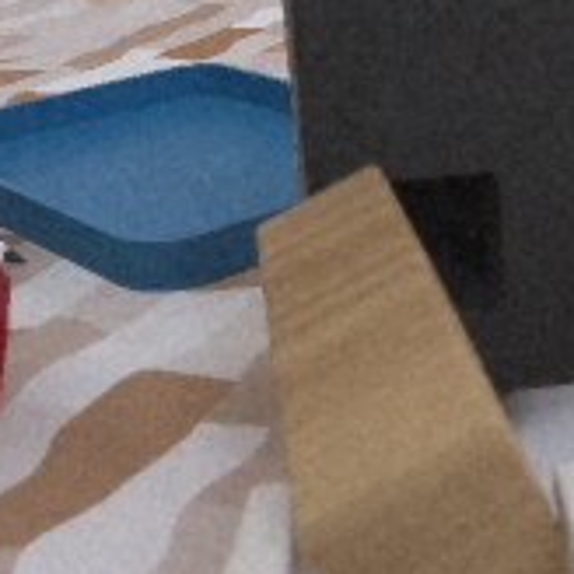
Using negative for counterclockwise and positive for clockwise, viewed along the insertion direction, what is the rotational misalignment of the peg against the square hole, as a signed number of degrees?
-23°

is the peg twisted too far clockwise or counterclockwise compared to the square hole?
counterclockwise

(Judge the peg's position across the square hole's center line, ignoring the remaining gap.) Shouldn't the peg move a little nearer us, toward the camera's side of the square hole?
No

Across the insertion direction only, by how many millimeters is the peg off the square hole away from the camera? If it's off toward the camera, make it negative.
-3.7 mm

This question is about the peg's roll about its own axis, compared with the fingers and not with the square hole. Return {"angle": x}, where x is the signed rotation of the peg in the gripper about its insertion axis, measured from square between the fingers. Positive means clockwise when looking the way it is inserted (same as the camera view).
{"angle": -24}

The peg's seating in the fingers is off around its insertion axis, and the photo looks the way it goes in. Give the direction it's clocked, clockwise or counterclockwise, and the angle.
counterclockwise, 24°

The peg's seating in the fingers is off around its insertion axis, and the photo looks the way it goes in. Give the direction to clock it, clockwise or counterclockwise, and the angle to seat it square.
clockwise, 24°

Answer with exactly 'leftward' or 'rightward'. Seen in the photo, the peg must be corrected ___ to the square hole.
rightward

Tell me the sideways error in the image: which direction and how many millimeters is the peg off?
Left, 13.0 mm

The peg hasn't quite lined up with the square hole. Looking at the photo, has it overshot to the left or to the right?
It has overshot to the left.

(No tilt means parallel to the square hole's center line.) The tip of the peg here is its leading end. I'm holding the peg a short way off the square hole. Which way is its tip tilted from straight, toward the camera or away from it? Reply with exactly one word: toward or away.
away

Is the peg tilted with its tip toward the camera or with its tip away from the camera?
It's tilted 3° with its tip away from the camera.

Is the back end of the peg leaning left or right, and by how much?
Right, 2°

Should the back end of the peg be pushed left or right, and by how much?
Left, 2°
